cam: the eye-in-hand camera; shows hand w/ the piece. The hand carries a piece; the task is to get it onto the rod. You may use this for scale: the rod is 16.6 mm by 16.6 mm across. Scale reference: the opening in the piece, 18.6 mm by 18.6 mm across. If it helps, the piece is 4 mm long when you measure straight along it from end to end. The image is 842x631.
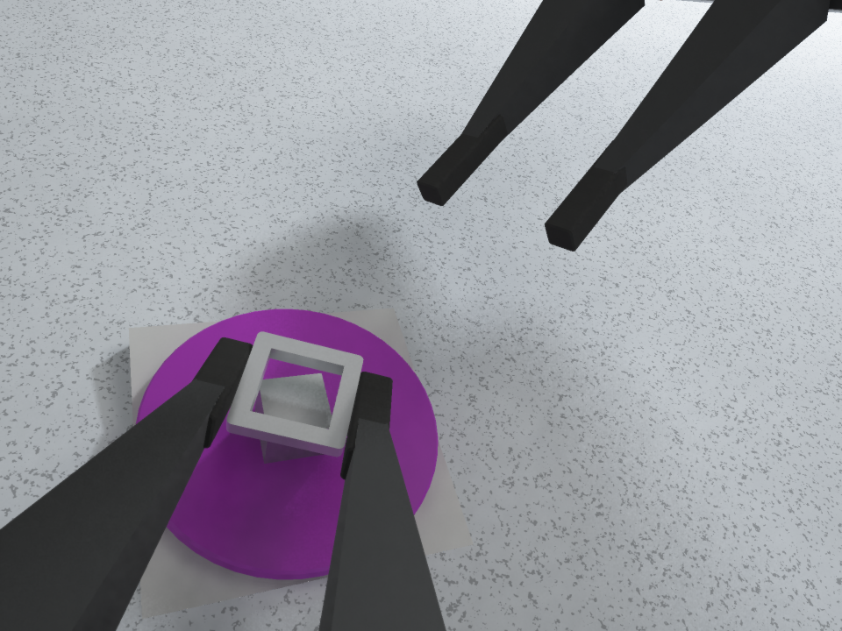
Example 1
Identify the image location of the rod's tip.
(296, 403)
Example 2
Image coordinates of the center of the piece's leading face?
(297, 397)
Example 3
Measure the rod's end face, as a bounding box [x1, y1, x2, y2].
[258, 373, 334, 436]
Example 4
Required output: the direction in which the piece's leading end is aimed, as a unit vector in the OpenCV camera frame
[-0.24, 0.62, 0.74]
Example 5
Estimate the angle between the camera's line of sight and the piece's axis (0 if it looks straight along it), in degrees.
32°
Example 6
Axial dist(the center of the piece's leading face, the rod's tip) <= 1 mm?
no
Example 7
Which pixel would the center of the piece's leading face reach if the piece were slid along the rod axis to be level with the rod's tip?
(294, 410)
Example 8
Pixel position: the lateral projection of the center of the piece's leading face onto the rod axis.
(298, 390)
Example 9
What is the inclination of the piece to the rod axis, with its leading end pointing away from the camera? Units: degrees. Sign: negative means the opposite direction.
0
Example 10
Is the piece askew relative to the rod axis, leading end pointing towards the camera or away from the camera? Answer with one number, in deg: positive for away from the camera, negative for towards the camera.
0
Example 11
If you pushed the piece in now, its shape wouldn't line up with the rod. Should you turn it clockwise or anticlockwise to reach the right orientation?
Turn it anticlockwise.
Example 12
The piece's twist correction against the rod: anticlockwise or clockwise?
The twist correction is anticlockwise.
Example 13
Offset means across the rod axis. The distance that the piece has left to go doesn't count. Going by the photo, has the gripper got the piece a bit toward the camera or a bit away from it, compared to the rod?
A bit toward the camera, 2.0 mm.
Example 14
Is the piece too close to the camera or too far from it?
Too close
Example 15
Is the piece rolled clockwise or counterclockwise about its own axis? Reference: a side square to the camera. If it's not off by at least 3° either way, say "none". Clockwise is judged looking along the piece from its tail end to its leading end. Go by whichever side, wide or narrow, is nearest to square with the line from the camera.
clockwise
